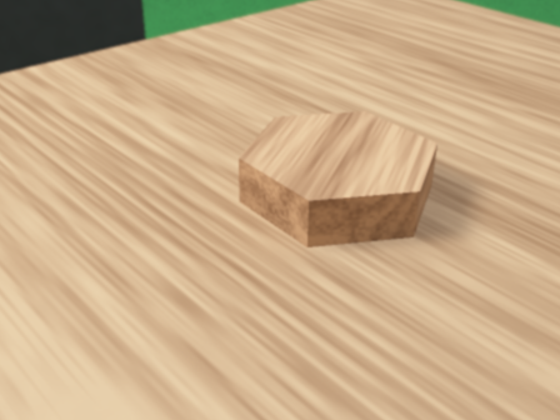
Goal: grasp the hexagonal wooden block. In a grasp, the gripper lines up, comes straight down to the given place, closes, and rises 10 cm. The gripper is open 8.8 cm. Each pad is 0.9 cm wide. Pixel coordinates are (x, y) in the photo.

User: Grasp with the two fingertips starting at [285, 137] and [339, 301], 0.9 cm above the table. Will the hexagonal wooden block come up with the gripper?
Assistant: No
